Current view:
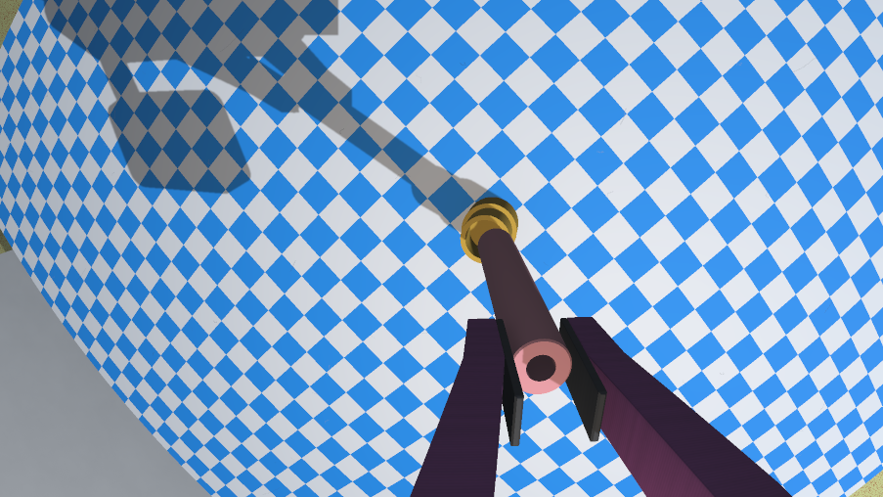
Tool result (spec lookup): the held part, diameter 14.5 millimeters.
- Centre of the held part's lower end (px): (495, 245)
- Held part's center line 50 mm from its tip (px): (512, 291)
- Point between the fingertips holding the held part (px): (530, 339)
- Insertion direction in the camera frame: [0.19, -0.26, 0.95]
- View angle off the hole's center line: 15 degrees
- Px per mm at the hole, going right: 2.4
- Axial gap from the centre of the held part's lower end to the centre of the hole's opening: 8.9 mm
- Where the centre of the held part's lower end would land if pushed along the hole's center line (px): (497, 240)
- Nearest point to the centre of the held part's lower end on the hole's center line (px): (482, 245)
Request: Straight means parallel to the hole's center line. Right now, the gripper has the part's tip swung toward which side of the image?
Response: Left
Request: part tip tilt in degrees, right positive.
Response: -11
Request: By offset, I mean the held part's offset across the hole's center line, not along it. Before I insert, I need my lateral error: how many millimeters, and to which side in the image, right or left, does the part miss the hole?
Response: 5.2 mm, right
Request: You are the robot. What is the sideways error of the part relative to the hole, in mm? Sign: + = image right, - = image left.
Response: +5.2 mm
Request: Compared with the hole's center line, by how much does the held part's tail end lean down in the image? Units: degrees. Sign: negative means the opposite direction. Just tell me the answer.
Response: 1
